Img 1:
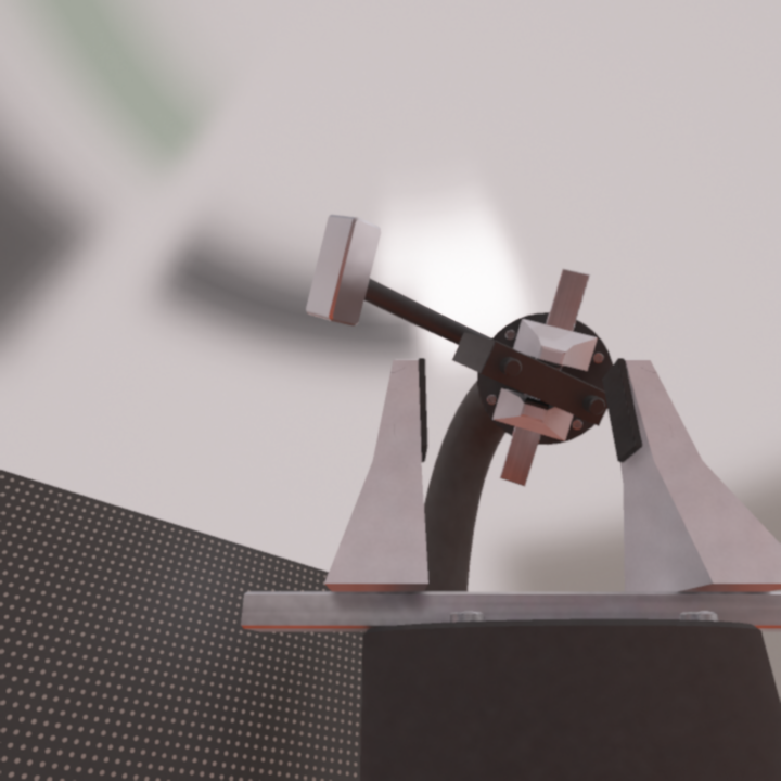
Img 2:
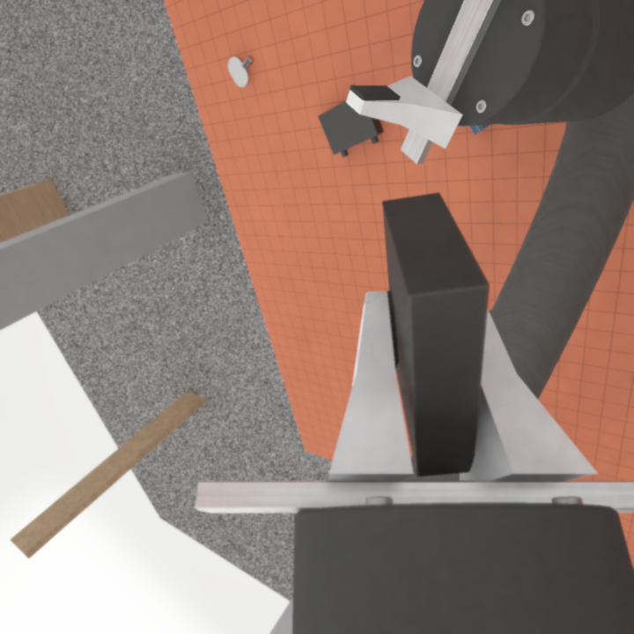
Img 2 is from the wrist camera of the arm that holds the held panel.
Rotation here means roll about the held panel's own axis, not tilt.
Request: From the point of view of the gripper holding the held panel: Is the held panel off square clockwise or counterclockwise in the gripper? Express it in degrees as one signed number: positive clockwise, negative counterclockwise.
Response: -9
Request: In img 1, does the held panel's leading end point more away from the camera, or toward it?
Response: toward
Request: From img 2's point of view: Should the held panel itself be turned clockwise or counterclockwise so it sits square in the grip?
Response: clockwise
